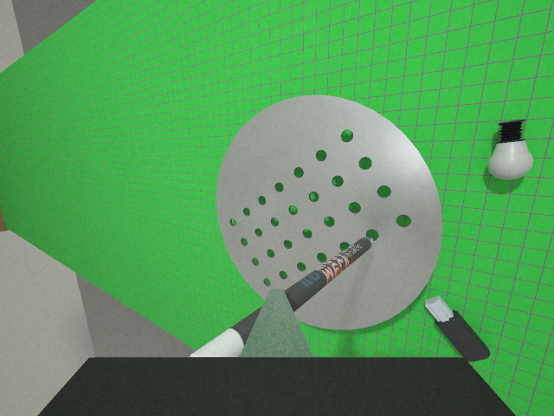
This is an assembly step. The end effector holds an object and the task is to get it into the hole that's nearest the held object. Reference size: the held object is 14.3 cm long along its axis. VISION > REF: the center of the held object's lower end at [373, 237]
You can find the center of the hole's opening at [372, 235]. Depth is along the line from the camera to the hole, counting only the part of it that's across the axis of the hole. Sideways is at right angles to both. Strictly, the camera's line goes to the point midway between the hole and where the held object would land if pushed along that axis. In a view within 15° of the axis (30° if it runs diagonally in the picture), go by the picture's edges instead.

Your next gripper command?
Swing the object's rear end 9° to the right, pivoting on its leading end. Shift the object 1.6 mm to the left. Then guide it straight in.
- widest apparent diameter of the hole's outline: 13 px
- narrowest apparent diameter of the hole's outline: 11 px
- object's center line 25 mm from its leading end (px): [361, 246]
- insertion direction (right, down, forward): [0.53, -0.20, 0.83]
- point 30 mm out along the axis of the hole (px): [363, 250]
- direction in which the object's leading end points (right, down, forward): [0.64, -0.13, 0.76]
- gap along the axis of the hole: 1.1 mm
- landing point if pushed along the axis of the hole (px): [373, 236]
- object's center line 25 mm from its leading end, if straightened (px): [366, 250]
